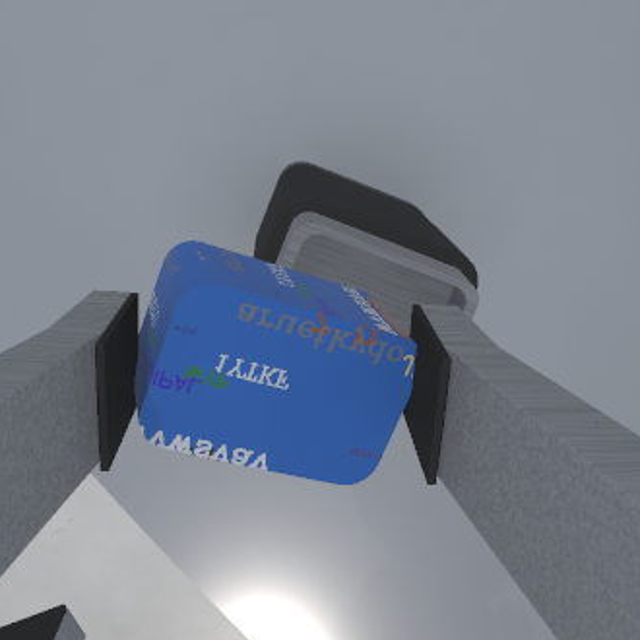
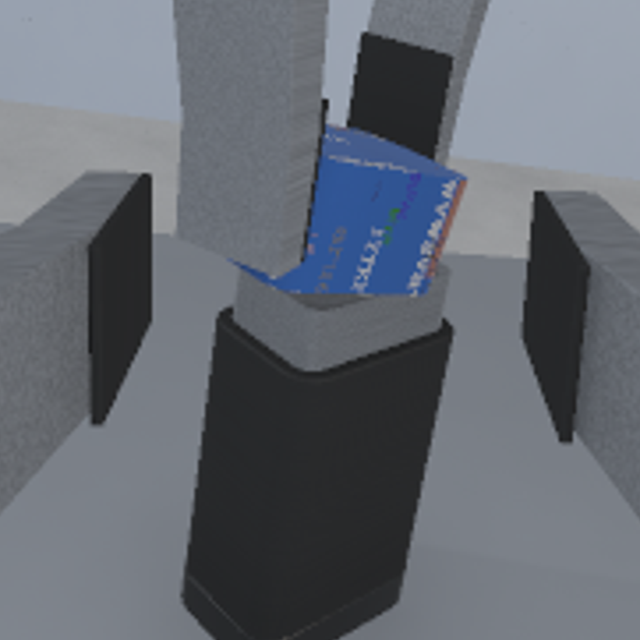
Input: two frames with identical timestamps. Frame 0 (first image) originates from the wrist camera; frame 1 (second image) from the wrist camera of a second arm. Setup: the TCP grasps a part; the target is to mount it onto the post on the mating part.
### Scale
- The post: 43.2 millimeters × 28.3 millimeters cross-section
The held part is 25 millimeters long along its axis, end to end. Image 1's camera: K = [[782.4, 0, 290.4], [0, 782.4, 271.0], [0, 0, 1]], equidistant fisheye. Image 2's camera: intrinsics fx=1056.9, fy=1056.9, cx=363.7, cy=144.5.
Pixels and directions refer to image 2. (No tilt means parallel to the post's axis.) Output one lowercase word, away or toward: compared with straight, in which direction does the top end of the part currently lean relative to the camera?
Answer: away

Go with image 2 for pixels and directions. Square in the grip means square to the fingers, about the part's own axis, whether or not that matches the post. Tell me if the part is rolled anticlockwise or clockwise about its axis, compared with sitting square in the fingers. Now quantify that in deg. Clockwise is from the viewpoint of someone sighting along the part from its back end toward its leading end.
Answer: 19° clockwise

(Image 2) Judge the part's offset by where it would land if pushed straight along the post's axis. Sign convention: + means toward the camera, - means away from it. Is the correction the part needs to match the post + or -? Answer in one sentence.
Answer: The correction is -.

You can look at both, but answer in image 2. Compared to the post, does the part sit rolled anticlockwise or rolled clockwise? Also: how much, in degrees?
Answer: 1° anticlockwise

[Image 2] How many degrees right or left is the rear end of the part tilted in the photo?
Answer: 10° right.

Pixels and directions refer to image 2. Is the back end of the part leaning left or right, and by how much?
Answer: Right, 10°
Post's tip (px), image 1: (369, 314)
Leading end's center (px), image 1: (256, 337)
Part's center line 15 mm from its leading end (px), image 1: (272, 369)
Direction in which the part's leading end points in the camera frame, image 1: [-0.23, -0.31, 0.92]
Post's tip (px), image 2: (348, 265)
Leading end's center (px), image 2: (311, 261)
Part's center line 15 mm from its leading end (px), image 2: (335, 191)
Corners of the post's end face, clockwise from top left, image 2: (232, 257), (374, 224), (458, 272), (316, 314)
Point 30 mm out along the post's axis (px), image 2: (369, 138)
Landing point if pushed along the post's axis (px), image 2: (304, 305)
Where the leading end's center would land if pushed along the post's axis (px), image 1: (258, 322)
